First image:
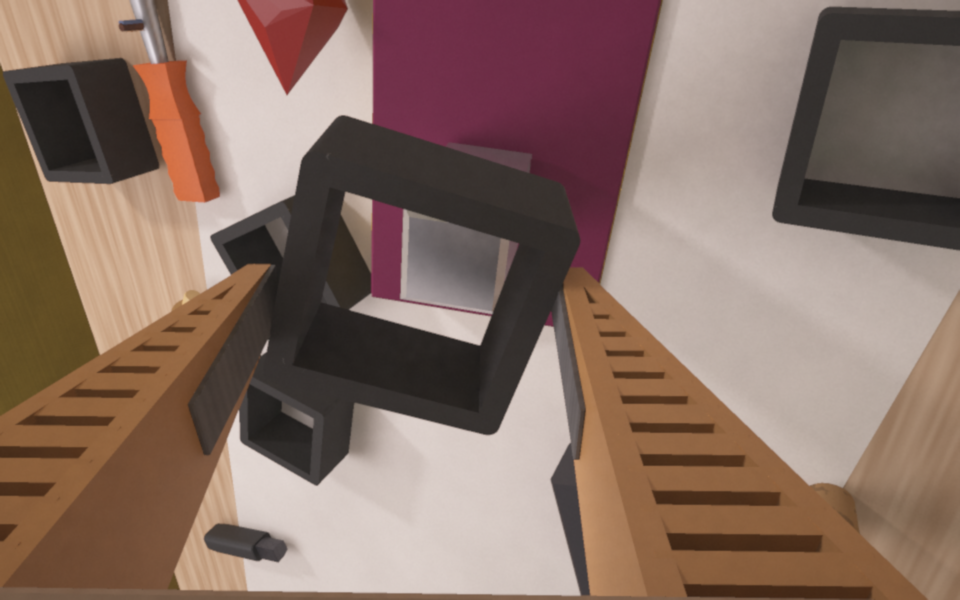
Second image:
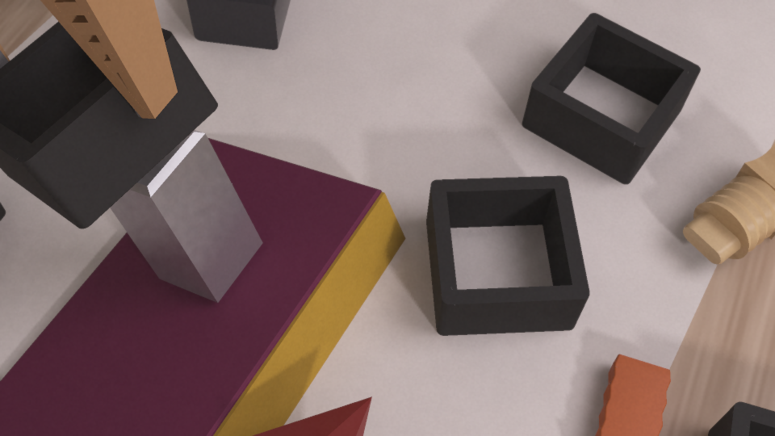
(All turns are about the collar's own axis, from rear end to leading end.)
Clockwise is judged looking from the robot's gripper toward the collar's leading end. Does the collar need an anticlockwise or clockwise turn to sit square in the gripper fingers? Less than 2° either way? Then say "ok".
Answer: anticlockwise

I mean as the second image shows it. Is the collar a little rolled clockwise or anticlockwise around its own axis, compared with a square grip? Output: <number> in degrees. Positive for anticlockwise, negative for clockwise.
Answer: -17.5

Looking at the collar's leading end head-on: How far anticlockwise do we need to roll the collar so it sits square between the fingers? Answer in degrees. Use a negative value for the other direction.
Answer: -17.5

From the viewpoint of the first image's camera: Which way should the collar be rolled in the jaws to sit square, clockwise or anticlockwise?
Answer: anticlockwise
